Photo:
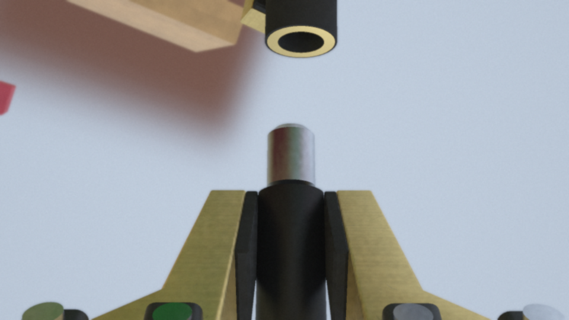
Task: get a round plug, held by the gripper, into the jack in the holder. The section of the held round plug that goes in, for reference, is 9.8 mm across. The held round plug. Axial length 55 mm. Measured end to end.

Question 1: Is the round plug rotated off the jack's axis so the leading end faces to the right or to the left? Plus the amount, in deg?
left, 0.7 degrees

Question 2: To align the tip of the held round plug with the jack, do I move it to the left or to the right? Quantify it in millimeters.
right, 2 mm

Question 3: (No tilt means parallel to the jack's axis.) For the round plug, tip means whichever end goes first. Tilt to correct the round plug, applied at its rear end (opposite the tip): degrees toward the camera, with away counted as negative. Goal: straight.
-6.3°

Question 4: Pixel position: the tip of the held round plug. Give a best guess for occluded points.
[291, 130]

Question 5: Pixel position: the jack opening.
[301, 42]

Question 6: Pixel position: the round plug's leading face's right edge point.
[307, 130]

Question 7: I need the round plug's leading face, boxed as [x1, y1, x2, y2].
[274, 123, 307, 136]

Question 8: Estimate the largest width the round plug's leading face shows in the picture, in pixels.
33 px

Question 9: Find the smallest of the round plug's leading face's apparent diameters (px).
13 px

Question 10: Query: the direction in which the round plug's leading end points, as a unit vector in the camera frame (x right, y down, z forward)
[0.00, -0.93, 0.36]

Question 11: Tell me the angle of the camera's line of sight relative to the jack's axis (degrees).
63.2 degrees

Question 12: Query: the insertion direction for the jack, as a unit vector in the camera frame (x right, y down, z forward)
[0.02, -0.97, 0.26]

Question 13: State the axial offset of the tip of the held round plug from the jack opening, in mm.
20 mm

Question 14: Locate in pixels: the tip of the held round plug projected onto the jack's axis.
[300, 130]

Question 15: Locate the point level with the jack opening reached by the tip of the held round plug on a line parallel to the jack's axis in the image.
[292, 42]

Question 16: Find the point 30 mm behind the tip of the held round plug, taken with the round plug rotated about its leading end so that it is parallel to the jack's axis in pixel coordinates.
[289, 276]
